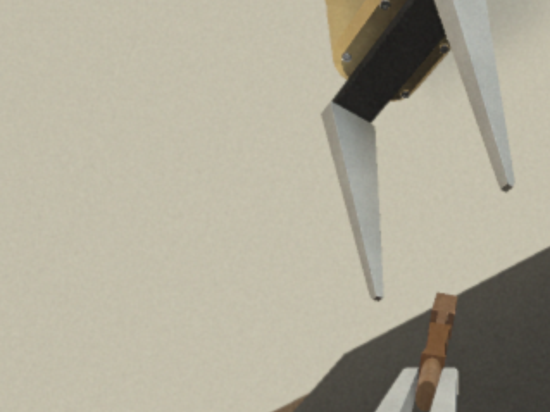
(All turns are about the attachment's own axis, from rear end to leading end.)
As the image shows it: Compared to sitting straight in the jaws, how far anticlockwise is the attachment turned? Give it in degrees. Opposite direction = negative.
-11

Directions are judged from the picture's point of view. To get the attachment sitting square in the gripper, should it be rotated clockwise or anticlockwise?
Anticlockwise
